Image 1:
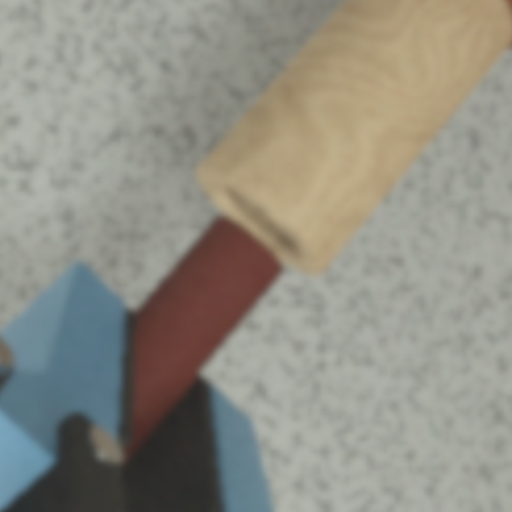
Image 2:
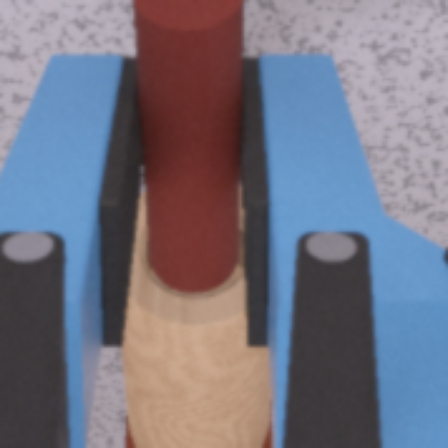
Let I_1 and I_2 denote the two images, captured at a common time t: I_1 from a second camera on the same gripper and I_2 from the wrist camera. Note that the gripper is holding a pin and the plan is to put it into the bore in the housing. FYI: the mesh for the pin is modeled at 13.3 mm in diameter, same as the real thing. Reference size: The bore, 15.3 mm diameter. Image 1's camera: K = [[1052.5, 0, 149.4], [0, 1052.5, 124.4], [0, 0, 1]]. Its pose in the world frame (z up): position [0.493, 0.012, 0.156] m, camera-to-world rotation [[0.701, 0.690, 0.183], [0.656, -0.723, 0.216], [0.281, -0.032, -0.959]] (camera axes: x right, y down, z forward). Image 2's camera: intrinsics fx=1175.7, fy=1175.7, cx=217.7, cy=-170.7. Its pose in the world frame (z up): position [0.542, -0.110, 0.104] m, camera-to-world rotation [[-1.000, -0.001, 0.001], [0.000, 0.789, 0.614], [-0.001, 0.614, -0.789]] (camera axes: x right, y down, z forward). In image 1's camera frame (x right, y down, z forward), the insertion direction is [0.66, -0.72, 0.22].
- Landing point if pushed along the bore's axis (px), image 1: [266, 224]
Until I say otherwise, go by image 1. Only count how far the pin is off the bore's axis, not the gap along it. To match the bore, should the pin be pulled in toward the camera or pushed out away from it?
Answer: Pushed out
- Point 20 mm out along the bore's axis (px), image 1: [174, 320]
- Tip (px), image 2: [194, 251]
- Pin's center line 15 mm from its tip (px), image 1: [187, 318]
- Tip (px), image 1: [250, 243]
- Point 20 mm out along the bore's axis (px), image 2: [194, 163]
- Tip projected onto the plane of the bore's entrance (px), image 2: [194, 266]
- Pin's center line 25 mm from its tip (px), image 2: [191, 144]
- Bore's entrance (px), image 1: [257, 222]
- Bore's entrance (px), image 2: [195, 245]
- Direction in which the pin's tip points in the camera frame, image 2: [0.00, 0.79, 0.61]
